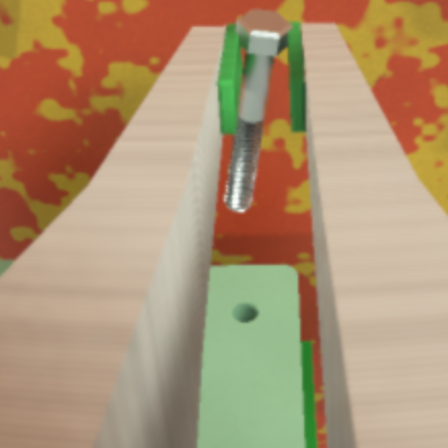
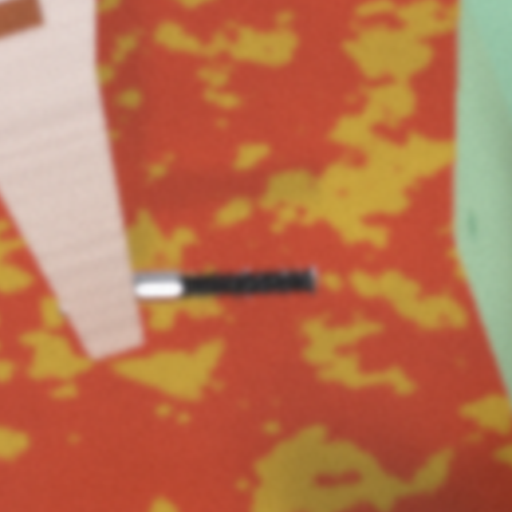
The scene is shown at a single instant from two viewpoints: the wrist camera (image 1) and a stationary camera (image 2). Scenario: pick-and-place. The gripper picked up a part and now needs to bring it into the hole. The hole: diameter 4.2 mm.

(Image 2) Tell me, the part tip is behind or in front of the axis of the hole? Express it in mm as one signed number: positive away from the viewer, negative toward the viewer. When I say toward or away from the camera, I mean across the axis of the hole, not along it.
+3.5
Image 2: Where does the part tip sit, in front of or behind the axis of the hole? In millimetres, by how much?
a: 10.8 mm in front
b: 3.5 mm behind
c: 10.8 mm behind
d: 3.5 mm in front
b
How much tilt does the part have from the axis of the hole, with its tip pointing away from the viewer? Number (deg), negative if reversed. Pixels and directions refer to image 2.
-7
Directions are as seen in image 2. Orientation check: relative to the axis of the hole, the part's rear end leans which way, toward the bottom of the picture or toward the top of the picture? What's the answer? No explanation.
Up
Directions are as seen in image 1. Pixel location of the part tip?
(237, 202)
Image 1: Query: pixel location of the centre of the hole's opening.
(245, 312)
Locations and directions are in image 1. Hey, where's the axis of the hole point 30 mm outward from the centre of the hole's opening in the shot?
(232, 173)
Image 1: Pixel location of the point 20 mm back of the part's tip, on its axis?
(253, 95)
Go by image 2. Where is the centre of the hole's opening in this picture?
(472, 226)
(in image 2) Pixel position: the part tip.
(315, 280)
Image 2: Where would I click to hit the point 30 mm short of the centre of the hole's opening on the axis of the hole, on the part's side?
(234, 265)
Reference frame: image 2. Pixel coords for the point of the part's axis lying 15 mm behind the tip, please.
(194, 285)
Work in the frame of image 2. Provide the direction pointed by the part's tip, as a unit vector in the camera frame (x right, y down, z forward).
[1.00, -0.04, 0.03]
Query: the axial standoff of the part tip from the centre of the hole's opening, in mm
19.8 mm
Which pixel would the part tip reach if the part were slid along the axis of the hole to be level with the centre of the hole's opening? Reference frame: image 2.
(471, 254)
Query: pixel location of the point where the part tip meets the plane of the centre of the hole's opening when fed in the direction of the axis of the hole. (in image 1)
(245, 289)
